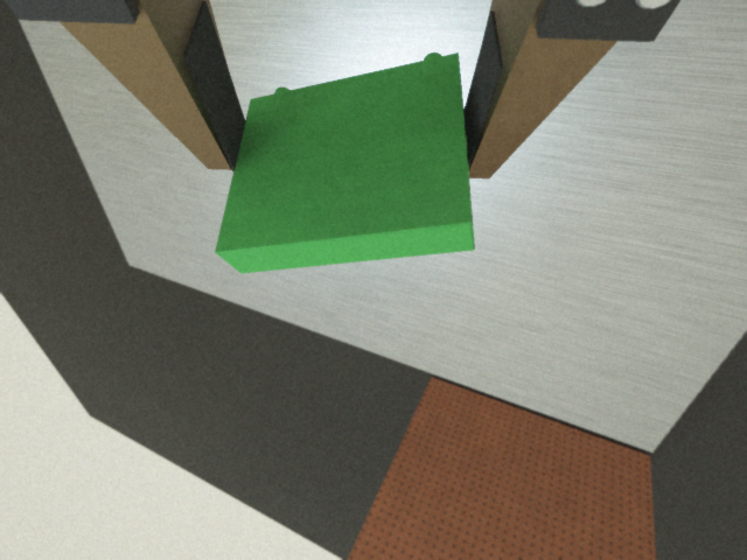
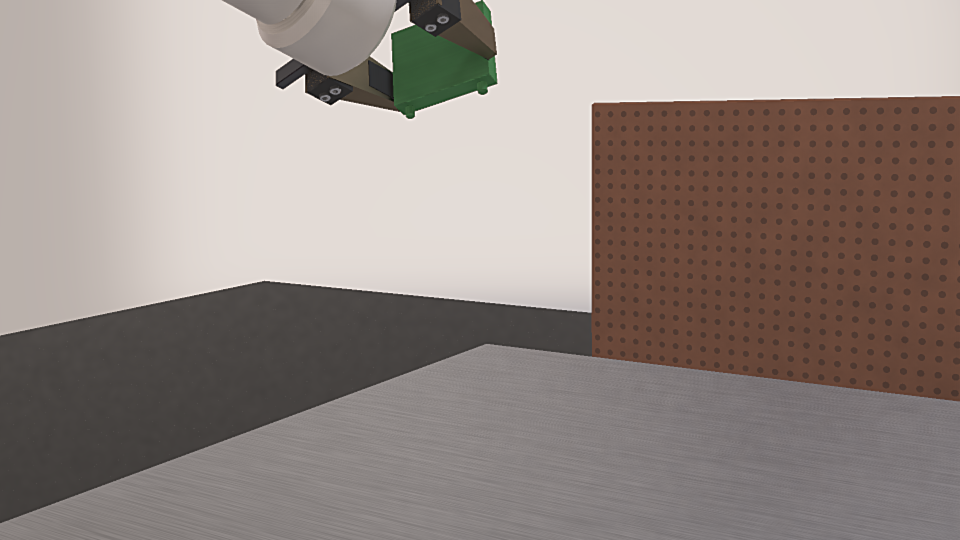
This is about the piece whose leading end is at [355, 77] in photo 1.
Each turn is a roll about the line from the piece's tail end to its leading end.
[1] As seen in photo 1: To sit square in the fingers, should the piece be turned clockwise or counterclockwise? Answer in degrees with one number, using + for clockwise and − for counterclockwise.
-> 16.7
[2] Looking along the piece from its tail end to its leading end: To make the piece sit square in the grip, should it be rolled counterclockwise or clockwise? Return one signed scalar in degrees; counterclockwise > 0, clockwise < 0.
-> -16.7
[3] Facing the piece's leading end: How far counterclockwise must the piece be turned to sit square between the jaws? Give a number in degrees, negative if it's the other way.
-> 16.7
